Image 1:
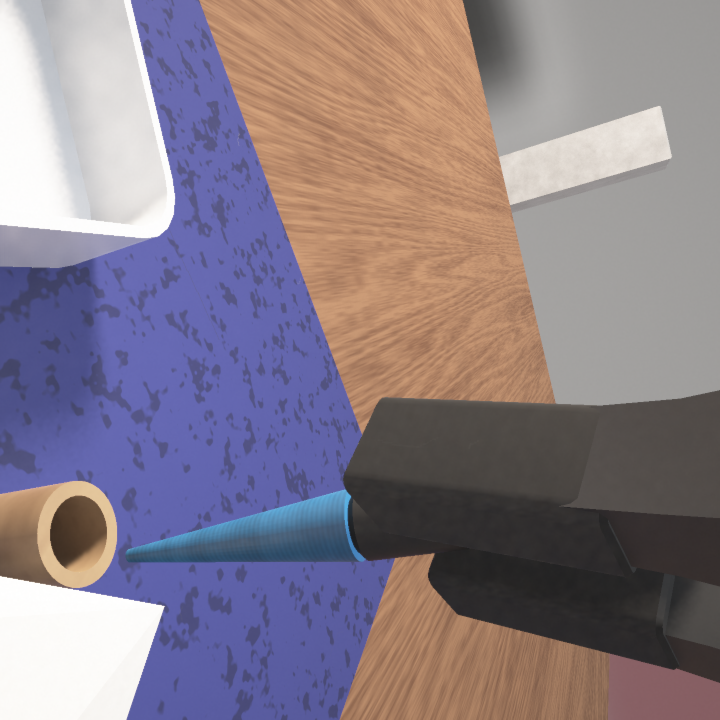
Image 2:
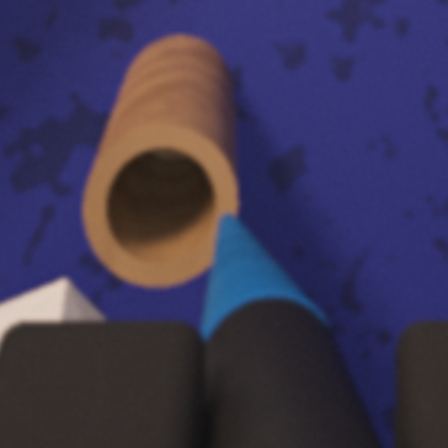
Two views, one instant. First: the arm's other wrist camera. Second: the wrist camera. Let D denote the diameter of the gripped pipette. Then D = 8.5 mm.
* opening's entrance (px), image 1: (79,533)
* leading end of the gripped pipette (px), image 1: (129,555)
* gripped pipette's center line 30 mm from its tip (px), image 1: (342,526)
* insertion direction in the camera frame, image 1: [-0.90, 0.20, 0.39]
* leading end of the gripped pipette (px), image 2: (228,223)
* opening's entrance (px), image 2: (160,204)
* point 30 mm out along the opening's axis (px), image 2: (136,360)
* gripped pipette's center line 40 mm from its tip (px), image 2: (284,429)
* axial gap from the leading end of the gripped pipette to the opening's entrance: 3.8 mm
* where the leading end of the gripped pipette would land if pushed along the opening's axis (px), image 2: (228,209)
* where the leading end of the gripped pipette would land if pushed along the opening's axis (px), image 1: (107,558)

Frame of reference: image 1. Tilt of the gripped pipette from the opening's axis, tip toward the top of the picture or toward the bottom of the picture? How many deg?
down, 1 degree

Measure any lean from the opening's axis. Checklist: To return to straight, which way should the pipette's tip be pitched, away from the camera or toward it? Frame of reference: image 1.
The tip should be pitched 5° away from the camera.

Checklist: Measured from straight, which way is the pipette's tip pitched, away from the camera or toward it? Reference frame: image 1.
The tip is pitched 5° toward the camera.

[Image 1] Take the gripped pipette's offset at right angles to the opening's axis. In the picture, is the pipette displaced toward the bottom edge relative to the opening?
Yes

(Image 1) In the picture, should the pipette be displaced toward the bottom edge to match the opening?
No

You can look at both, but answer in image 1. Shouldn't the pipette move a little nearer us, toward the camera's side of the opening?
Yes
